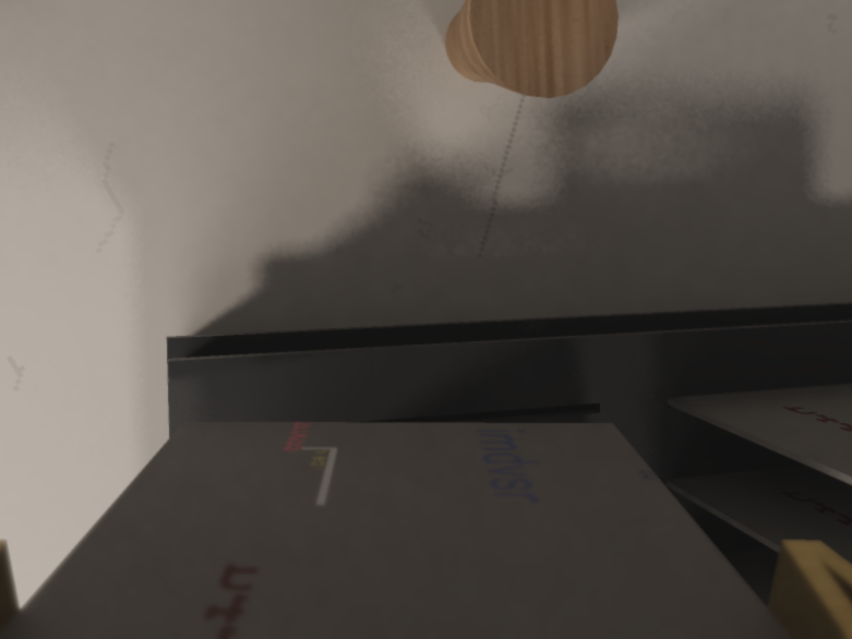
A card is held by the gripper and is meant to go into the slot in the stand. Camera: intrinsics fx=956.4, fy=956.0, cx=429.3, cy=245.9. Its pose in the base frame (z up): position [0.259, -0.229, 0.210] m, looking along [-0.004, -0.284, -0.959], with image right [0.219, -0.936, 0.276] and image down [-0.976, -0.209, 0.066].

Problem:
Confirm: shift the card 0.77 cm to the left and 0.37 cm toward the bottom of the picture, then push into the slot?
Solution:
No. That move goes the wrong way. Swing the card's tail end 14° to the right, pivoting on its tip. Move the card 0.77 cm to the right and 0.37 cm toward the bottom of the picture. Then guide it straight in.
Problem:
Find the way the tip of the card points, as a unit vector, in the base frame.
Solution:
[0.07, -0.24, -0.97]
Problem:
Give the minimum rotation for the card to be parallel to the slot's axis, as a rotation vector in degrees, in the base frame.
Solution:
[14, 4, 0]
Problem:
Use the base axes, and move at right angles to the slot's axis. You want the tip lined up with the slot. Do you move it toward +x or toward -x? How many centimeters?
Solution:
0.18 cm -x
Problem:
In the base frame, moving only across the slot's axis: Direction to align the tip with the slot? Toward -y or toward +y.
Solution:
-y
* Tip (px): (399, 425)
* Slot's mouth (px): (426, 421)
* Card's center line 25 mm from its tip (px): (399, 491)
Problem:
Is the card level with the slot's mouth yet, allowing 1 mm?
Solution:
No
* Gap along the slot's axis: 1.47 cm
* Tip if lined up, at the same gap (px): (457, 449)
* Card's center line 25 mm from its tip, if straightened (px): (460, 486)
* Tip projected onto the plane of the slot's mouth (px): (374, 400)
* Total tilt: 14°
